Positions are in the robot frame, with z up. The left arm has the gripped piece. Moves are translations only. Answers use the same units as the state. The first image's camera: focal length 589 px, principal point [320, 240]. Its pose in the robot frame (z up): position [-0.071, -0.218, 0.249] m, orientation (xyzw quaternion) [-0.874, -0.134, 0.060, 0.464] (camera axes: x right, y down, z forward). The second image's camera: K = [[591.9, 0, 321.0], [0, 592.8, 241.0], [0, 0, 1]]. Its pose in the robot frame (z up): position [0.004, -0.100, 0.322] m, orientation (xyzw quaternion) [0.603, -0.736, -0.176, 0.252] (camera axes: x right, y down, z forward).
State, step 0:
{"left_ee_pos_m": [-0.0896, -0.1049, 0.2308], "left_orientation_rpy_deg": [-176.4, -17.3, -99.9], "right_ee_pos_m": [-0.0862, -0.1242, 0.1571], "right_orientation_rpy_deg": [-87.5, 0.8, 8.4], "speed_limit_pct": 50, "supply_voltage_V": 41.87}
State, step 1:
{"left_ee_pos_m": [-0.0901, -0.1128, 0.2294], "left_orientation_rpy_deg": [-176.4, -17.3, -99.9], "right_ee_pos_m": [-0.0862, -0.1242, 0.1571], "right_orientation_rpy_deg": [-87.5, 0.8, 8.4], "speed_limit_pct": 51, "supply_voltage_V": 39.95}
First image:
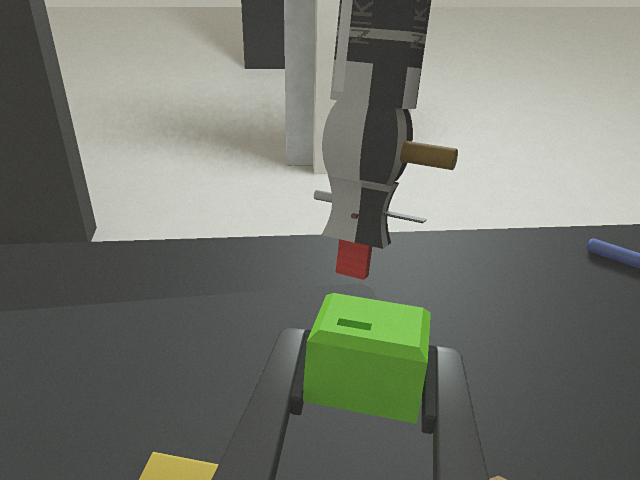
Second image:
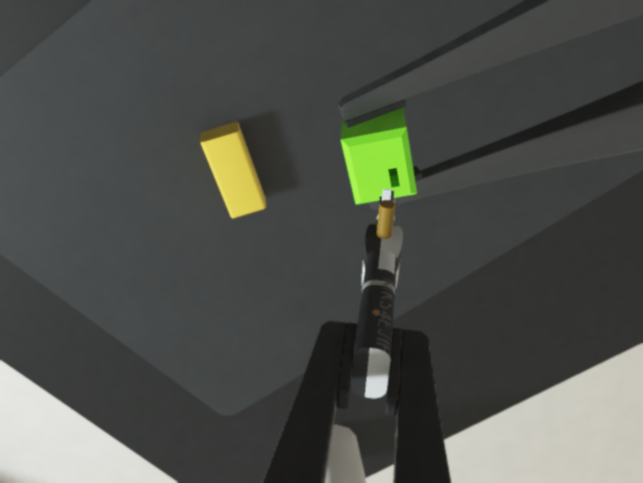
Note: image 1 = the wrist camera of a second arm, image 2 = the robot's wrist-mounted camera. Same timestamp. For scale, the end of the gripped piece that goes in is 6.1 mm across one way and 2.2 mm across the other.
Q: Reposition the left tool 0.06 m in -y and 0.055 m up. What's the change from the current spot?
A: [0.0000, -0.0600, 0.0550]
